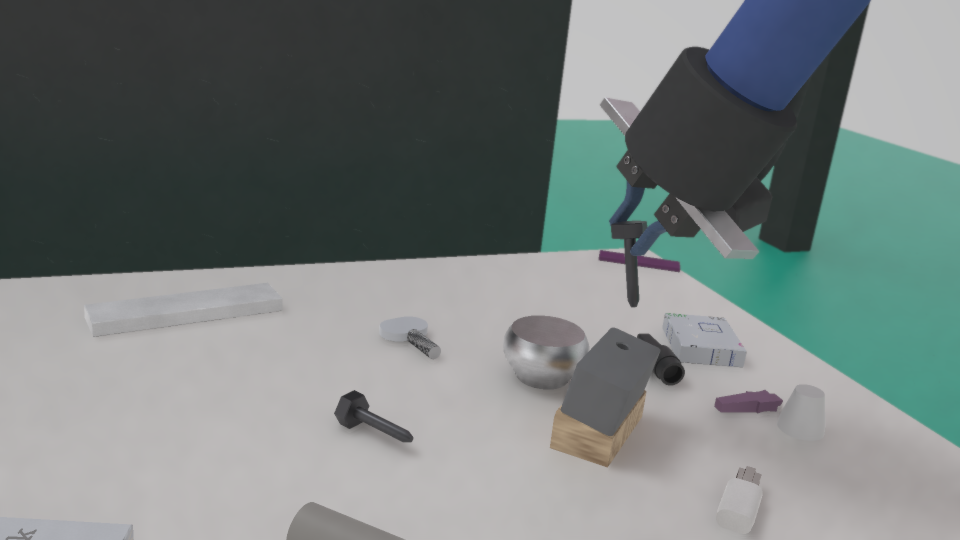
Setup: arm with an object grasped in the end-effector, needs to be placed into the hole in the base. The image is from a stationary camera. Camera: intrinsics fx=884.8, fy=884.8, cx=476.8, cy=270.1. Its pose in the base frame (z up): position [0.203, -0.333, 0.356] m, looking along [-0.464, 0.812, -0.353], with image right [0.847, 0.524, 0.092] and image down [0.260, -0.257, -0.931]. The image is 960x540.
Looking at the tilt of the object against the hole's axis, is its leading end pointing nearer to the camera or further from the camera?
nearer
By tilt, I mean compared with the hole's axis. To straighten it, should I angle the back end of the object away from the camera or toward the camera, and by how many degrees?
Toward the camera, 12 degrees
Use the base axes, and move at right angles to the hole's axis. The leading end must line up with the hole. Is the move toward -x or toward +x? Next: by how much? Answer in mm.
3 mm +x
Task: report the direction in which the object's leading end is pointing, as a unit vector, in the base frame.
[0.27, -0.11, -0.96]
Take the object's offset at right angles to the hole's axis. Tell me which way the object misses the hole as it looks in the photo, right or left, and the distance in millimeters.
Left, 2 millimeters
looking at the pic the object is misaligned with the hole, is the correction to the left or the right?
to the right
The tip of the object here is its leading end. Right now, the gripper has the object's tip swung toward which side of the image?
Right
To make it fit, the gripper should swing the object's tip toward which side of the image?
Left
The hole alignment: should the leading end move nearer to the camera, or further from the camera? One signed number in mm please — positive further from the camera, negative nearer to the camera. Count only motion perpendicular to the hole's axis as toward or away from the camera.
-3
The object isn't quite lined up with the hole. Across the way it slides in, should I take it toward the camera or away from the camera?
toward
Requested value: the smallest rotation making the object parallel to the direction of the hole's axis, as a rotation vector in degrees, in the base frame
[5, 26, -1]
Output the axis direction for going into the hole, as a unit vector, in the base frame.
[-0.18, -0.02, -0.98]
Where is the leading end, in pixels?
[633, 306]
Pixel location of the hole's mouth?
[623, 345]
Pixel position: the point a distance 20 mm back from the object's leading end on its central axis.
[631, 271]
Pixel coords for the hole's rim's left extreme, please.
[617, 343]
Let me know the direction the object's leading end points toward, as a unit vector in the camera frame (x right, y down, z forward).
[0.08, 0.99, 0.13]
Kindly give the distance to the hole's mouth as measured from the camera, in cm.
51.3 cm
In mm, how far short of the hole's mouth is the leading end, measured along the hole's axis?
24 mm
